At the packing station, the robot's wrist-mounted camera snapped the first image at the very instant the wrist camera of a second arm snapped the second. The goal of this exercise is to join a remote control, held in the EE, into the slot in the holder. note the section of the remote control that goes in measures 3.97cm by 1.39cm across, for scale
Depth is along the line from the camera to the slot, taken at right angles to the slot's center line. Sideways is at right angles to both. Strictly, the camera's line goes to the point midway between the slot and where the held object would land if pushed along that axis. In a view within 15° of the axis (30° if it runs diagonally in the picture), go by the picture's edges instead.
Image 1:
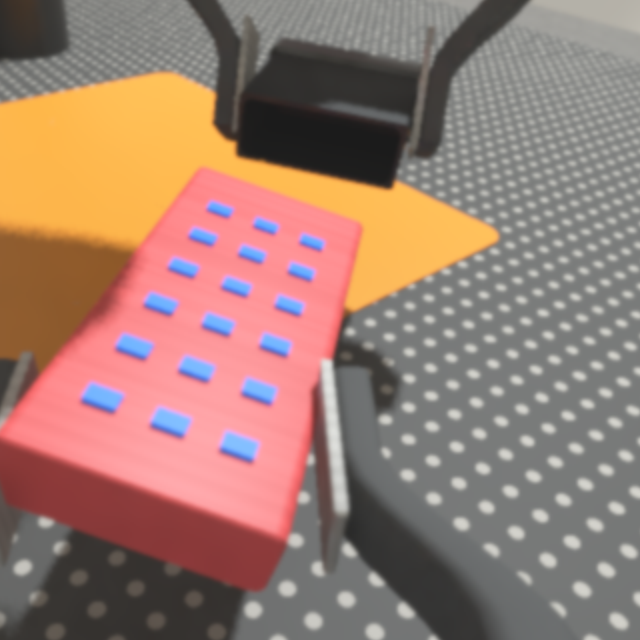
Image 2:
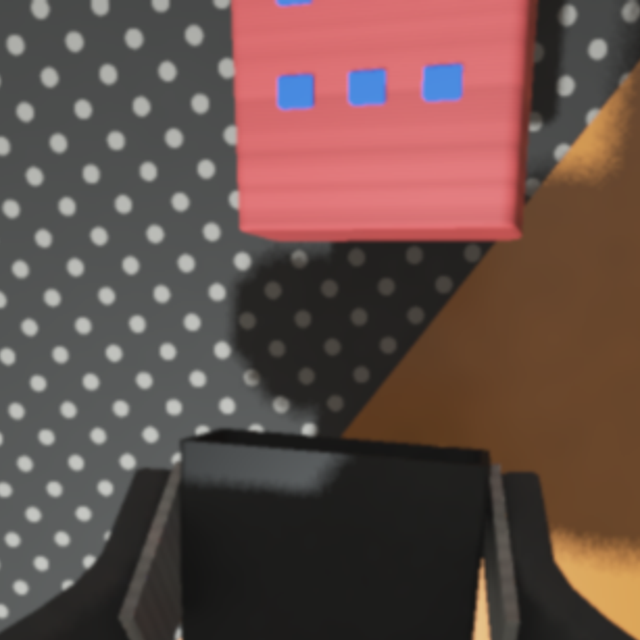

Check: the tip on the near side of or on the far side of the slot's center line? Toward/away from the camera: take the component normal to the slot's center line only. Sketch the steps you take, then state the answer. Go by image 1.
Image 1: tip at x=273, y=220, slot at x=317, y=142
Image 2: tip at x=381, y=234, slot at x=342, y=445
Let g be the gap along the axis, d the offset away from image 1's camera, and s the offset to the right in image 1
s ≈ -0.3 mm
In image 1 it looks 19.4 mm out along the axis: 0.41 g + 0.91 d = 19.4
In image 2 it looks 30.9 mm out along the axis: 0.99 g + 0.12 d + 0.07 s = 30.9
Solving: g = 30.3 mm, d = 7.7 mm
Final answer: far side
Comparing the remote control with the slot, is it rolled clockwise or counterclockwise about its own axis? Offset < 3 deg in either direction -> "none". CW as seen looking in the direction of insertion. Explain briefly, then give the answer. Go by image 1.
Across its tip, its midline runs from x=194, y=192 to x=353, y=249
Matched to the slot, that would run from x=192, y=203 to x=356, y=237
So it's rolled about 9° clockwise
Final answer: clockwise
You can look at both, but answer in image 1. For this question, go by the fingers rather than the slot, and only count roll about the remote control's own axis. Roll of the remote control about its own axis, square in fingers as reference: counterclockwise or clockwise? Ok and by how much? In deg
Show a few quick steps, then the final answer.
Across its tip, its midline runs from x=194, y=192 to x=353, y=249
Square in the fingers, that would run from x=192, y=209 to x=357, y=232
So it's rolled about 13° clockwise
Final answer: 13 deg clockwise
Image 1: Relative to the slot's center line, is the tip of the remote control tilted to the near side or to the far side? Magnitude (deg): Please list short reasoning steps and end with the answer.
If it were straight, the remote control would be seen about 31° from end-on
It's seen about 28° from end-on
Its back end leans 31 - 28 = 3° to the near side, so its tip points to the far side
Final answer: 3 deg to the far side
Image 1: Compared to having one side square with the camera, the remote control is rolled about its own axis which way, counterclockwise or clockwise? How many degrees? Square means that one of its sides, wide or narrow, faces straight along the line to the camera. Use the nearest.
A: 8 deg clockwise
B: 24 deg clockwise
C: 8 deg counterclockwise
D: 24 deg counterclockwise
C
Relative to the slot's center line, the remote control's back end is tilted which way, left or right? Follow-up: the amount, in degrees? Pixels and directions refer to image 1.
1 deg right
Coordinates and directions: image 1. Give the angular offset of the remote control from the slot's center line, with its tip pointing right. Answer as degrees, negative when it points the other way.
-1
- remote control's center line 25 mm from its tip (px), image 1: x=248, y=275
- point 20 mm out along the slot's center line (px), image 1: x=299, y=175
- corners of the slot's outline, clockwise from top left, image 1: x=243, y=96, x=403, y=129, x=389, y=185, x=239, y=153
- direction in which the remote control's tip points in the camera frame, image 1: [0.23, -0.64, 0.74]
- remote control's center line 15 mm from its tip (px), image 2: x=383, y=120
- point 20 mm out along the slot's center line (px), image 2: x=350, y=303
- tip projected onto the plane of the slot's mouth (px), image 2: x=369, y=441
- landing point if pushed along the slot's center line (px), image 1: x=302, y=166
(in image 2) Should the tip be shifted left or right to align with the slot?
left
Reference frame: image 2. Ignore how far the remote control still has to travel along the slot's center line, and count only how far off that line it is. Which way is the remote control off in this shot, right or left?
It's off to the right.
